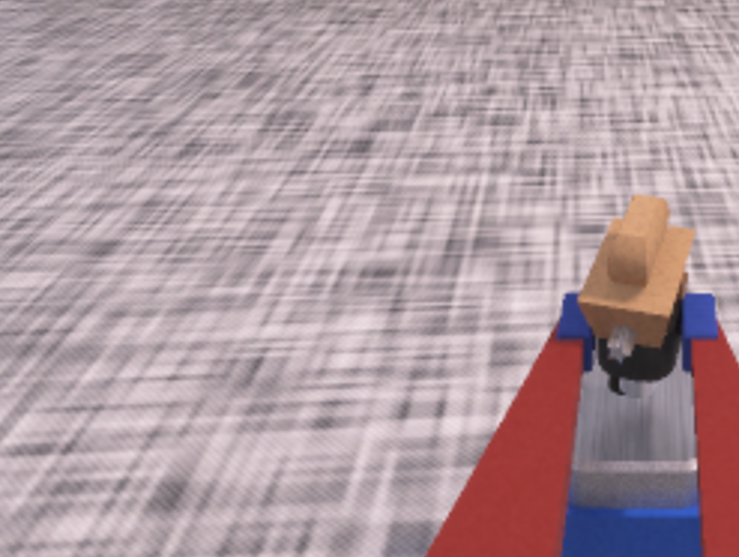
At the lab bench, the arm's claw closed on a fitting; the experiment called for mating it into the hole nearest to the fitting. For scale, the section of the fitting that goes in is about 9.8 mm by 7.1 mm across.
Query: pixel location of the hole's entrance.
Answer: (626, 380)
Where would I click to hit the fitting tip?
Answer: (639, 380)
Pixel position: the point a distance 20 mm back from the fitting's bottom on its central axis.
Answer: (639, 299)
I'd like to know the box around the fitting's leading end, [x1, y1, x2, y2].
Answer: [620, 363, 657, 398]
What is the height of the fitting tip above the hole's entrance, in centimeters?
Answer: 0.57
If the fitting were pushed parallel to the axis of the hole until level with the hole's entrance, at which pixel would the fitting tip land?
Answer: (639, 406)
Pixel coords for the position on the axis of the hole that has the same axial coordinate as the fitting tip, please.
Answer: (626, 355)
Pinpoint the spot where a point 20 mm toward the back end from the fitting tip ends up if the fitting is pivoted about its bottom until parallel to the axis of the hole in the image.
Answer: (639, 287)
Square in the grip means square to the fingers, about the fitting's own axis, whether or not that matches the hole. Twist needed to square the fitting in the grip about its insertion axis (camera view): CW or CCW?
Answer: CCW
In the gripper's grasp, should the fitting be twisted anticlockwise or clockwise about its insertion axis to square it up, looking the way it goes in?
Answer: Anticlockwise
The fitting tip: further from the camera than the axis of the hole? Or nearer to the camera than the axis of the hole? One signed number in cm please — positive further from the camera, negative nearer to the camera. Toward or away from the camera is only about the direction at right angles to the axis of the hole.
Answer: -0.84
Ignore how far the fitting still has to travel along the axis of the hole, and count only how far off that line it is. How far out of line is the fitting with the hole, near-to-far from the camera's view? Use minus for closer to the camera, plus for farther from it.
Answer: -8.4 mm
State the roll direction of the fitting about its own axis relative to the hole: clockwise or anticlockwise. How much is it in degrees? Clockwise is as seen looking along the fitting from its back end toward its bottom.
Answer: 13° clockwise
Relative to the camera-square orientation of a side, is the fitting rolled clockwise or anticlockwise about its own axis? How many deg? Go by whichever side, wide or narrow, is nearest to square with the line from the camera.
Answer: 14° clockwise
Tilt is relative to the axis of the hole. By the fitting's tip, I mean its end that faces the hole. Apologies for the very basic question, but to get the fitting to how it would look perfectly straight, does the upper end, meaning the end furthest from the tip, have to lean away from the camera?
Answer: Yes
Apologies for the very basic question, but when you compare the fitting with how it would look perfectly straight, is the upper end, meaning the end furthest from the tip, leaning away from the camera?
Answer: No
